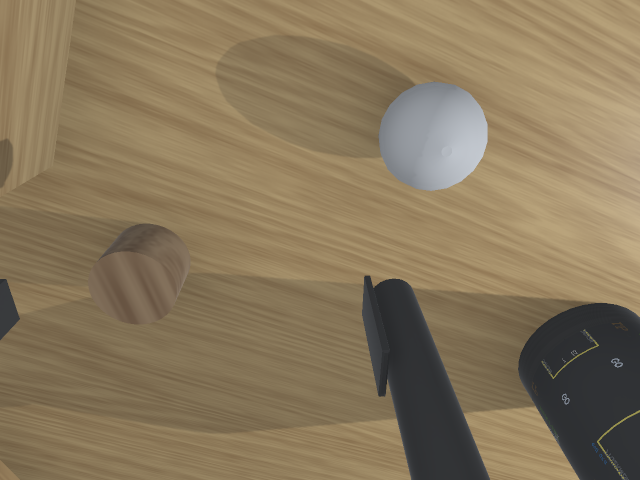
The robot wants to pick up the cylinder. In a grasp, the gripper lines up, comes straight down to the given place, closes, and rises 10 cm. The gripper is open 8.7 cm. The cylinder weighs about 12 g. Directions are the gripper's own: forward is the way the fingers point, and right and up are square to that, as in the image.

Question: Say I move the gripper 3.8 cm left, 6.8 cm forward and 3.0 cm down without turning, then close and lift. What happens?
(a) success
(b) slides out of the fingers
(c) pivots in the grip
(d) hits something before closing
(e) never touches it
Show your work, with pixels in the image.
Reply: Open fingertips: (35, 269) and (249, 267)
Their height above the table: 0.8 cm
Way in: clear.
The fingers overlap it by 1.7 cm from their tips.
Width at the pads: 3.1 cm
Once gripped, the pads press on it head-on.
Weight: about 12 g
Center of mass: (142, 272), 0.1 cm horizontally from the middle of where it's gripped
The pads can hold that.
Answer: a
